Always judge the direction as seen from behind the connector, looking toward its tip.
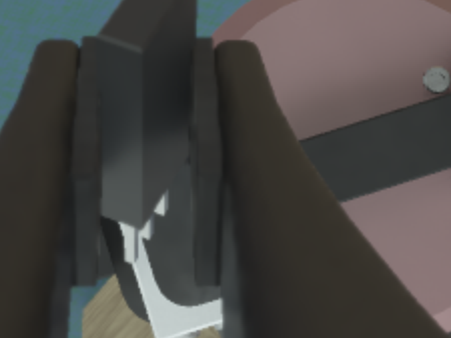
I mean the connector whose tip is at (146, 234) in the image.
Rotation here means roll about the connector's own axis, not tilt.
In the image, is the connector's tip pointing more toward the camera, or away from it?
away

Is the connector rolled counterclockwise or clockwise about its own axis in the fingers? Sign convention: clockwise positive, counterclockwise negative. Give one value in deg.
26
